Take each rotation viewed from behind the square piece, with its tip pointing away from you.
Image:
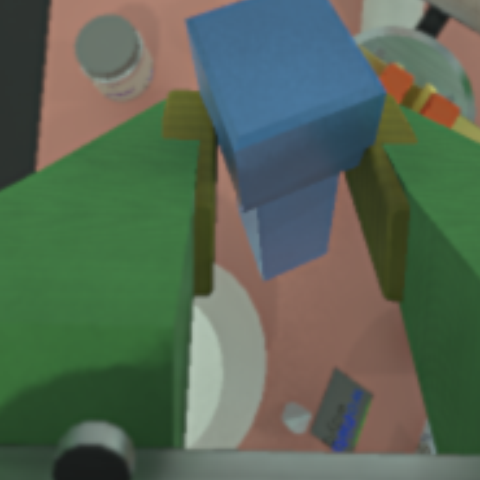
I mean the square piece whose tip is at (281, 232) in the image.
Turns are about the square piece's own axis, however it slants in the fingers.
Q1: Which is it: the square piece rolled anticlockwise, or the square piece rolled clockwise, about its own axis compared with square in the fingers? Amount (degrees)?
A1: anticlockwise, 21 deg

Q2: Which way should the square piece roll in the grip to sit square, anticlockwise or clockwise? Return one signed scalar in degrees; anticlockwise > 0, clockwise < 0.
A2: -21
